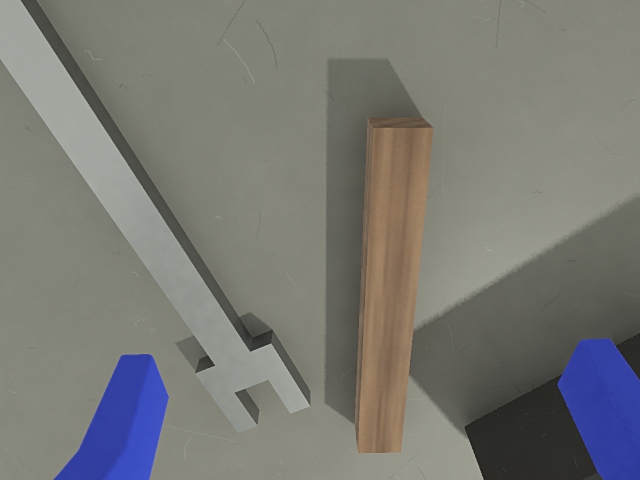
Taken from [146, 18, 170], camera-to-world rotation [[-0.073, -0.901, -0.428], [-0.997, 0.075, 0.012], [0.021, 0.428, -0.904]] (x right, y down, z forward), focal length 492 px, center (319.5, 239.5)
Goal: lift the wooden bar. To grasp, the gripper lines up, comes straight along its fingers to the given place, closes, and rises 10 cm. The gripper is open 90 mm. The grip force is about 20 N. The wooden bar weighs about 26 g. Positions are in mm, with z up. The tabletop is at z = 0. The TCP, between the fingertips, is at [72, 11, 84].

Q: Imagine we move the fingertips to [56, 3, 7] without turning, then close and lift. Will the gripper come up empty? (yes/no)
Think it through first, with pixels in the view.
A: Open fingertips: [247, 271] and [485, 263]
Their height above the table: 7 mm
Way in: clear.
The fingers overlap it by 12 mm from their tips.
Width at the pads: 19 mm
Once gripped, the pads press on it head-on.
Weight: about 26 g
Center of mass: [386, 305]
The pads can hold that.
Answer: no
